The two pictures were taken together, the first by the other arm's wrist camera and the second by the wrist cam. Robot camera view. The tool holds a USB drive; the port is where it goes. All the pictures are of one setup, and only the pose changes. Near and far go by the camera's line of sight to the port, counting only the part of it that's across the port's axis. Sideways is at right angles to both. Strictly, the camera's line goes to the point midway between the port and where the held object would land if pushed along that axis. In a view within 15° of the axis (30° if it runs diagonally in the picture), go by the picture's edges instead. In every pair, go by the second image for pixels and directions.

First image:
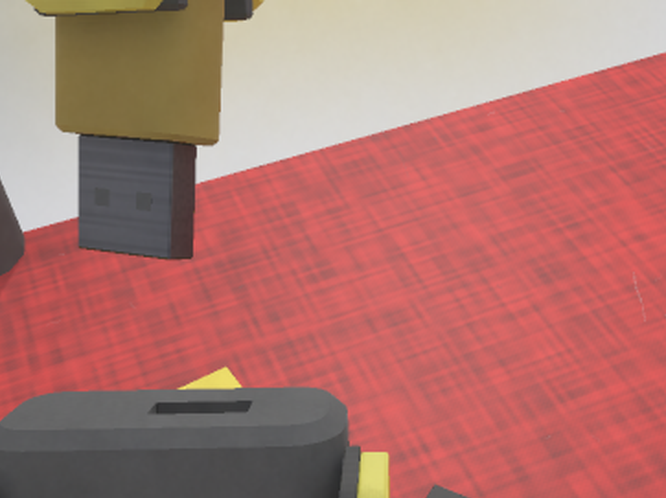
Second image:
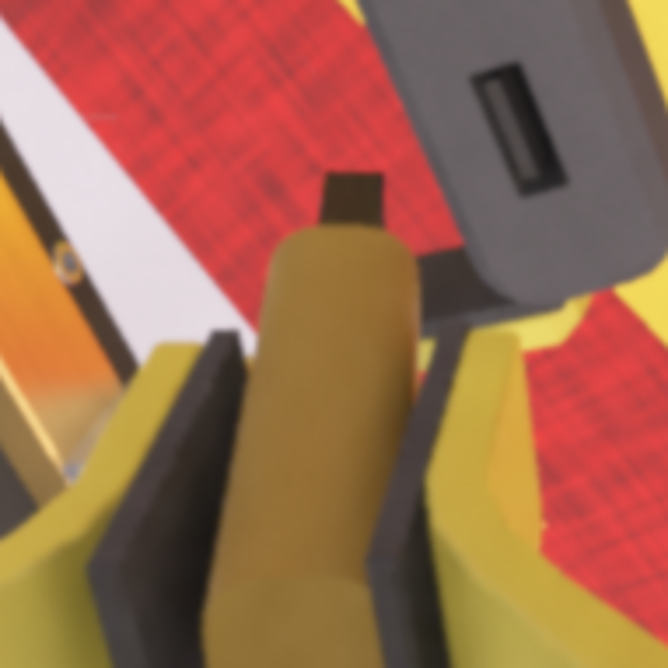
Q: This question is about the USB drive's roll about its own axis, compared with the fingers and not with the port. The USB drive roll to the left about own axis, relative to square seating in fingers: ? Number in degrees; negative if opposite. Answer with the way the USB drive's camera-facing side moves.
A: -7

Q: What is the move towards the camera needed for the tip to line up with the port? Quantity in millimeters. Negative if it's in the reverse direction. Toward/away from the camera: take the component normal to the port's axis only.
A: 4

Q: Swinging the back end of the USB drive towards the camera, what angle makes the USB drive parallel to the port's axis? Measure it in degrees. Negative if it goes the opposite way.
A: 1
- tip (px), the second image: (356, 237)
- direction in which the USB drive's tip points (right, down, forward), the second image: [-0.10, -0.56, 0.82]
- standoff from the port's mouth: 21 mm

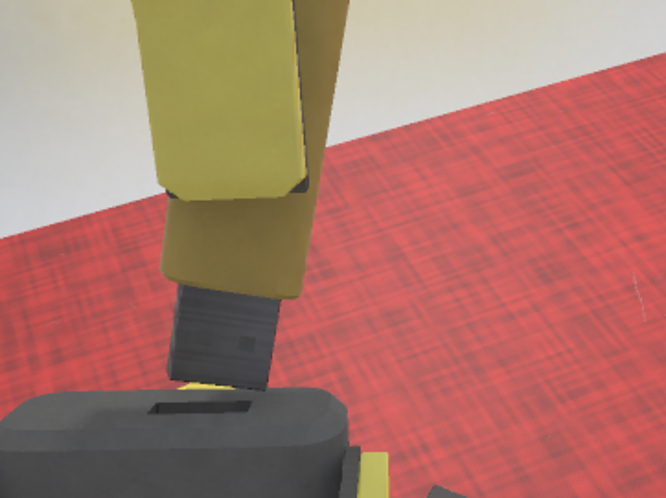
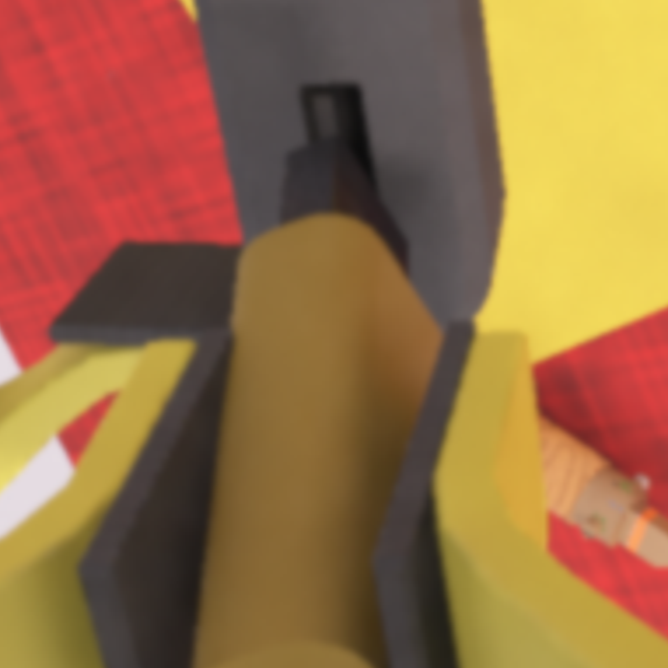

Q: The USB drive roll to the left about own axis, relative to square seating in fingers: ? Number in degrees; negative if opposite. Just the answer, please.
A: 17

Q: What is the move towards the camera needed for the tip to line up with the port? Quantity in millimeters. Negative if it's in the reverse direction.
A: 2

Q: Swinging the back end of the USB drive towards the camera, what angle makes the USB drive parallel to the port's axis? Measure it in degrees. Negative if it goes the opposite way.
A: 9
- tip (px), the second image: (349, 198)
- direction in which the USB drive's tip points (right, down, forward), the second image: [-0.12, -0.68, 0.72]
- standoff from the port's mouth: 3 mm

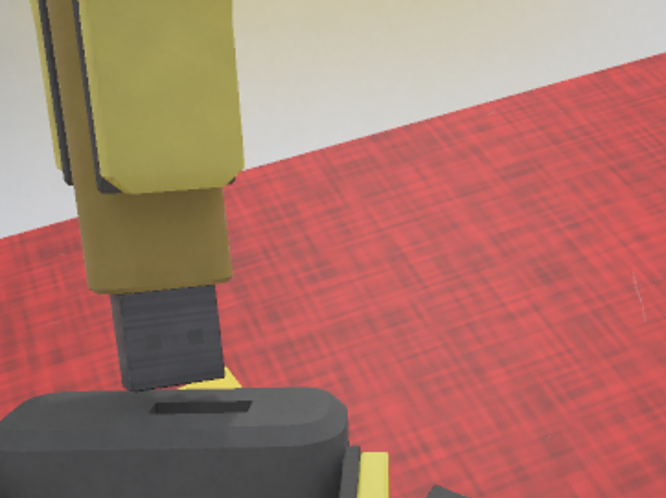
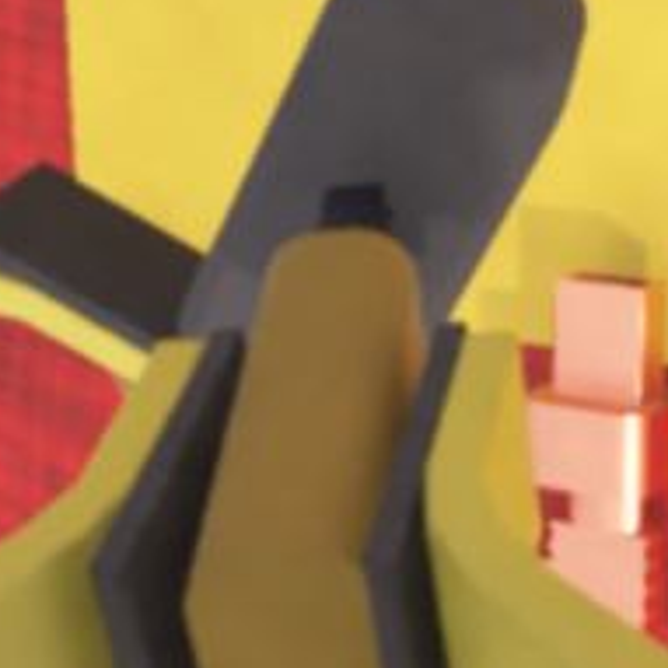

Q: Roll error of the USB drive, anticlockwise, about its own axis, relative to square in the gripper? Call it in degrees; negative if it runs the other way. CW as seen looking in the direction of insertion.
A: 0

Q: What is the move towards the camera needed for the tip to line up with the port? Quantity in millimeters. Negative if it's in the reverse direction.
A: -3
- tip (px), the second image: (365, 251)
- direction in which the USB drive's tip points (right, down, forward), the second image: [-0.09, -0.51, 0.85]
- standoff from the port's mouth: 3 mm

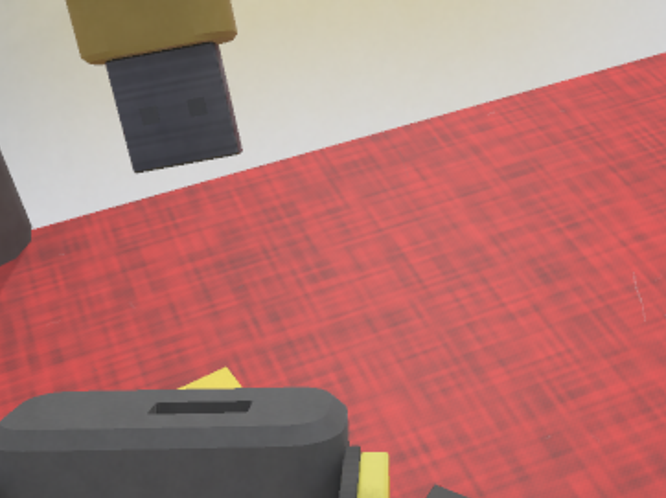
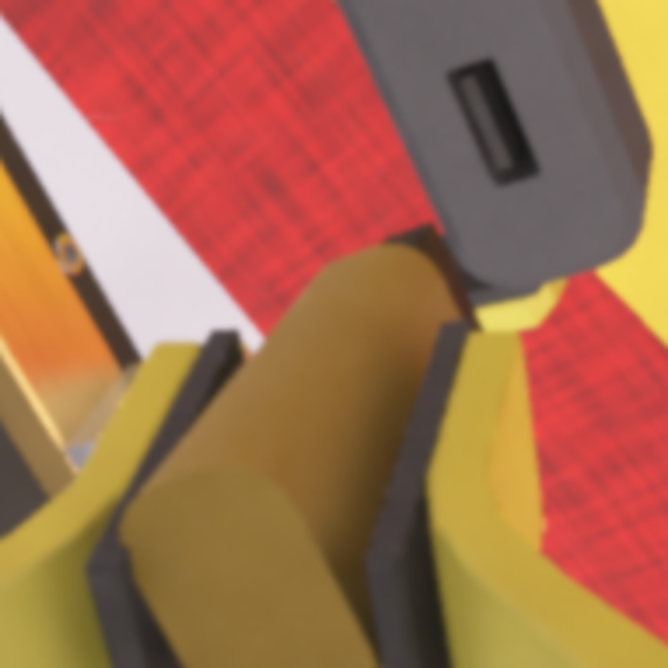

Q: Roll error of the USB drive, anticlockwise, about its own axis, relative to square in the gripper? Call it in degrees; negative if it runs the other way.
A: 19

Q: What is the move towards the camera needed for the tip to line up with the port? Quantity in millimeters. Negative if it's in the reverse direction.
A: 2

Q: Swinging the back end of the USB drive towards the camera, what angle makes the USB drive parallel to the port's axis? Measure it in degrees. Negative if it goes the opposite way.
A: -7
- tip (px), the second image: (440, 296)
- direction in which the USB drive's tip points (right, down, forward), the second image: [0.07, -0.37, 0.93]
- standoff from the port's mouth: 29 mm

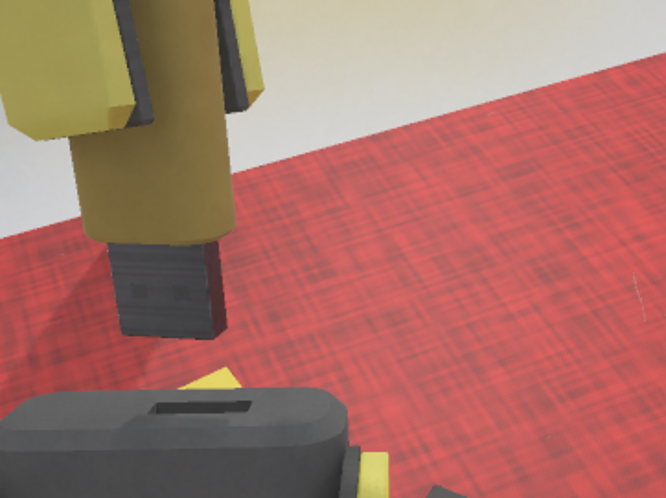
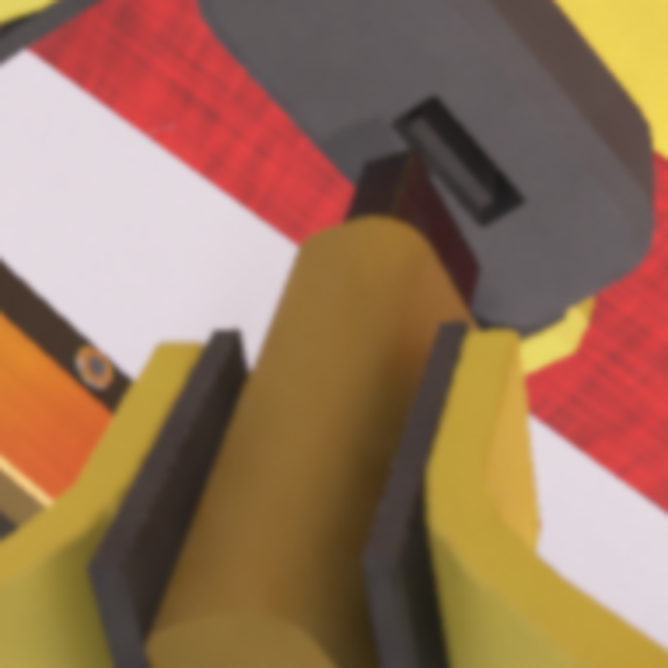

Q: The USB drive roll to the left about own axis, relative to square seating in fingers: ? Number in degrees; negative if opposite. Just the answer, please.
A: 18

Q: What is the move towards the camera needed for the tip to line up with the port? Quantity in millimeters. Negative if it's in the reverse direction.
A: -1

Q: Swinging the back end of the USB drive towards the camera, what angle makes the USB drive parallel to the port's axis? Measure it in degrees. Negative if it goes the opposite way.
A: 4
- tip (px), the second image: (423, 215)
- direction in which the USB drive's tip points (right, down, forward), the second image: [0.04, -0.63, 0.78]
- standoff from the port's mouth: 10 mm
